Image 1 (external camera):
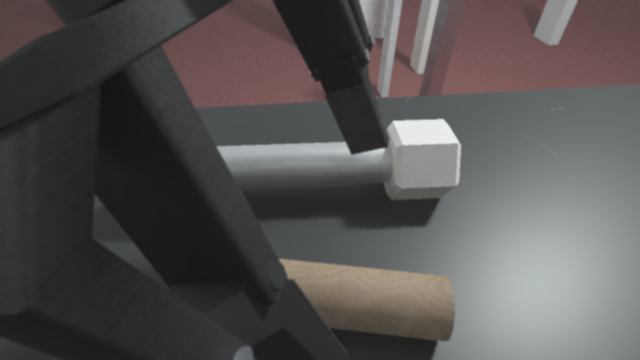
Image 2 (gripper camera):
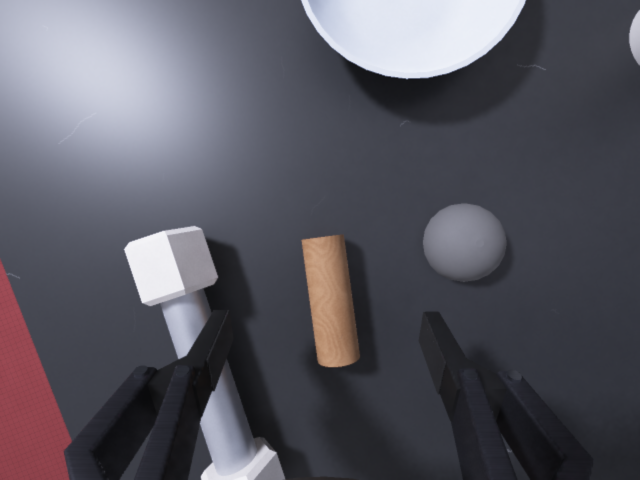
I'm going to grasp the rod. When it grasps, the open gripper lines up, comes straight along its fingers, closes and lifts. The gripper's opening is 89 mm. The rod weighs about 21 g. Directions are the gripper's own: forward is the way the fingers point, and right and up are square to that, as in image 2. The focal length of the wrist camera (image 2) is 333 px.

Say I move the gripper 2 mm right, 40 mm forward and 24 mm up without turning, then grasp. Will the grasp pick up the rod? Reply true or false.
false

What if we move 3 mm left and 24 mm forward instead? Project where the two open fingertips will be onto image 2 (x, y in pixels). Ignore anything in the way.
(237, 294) and (402, 296)

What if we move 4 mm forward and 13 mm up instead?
(230, 296) and (421, 297)

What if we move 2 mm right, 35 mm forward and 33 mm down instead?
(255, 328) and (401, 330)

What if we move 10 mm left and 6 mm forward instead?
(214, 316) and (396, 318)

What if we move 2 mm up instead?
(231, 320) and (421, 322)

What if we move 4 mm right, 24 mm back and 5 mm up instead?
(224, 354) and (447, 356)
